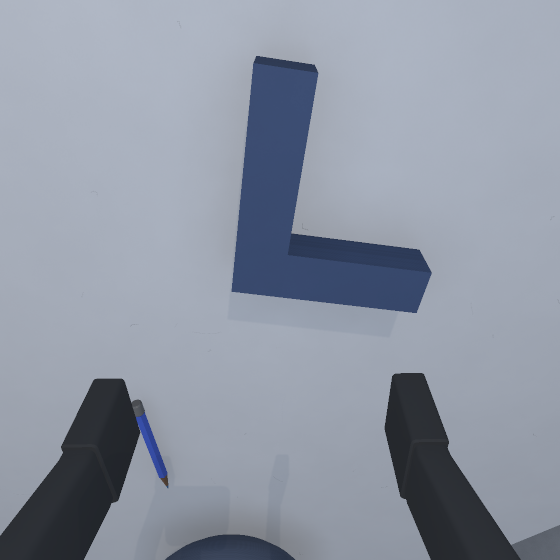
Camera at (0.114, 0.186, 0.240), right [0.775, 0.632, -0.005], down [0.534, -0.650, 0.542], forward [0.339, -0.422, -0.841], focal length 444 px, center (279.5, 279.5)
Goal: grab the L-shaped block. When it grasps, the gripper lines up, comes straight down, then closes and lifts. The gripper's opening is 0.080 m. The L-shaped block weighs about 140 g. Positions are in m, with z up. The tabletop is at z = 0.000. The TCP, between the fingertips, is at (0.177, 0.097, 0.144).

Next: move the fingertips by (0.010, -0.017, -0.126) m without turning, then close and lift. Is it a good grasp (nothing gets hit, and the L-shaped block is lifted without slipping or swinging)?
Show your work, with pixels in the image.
Open fingertips: (195, 260) and (334, 257)
Their height above the table: 0.018 m
Way in: a finger hits the L-shaped block at (336, 283).
Answer: No

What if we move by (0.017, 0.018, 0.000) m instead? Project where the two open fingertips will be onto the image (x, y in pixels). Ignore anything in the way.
(211, 399) and (470, 395)

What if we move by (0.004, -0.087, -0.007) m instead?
(42, 509) and (235, 507)
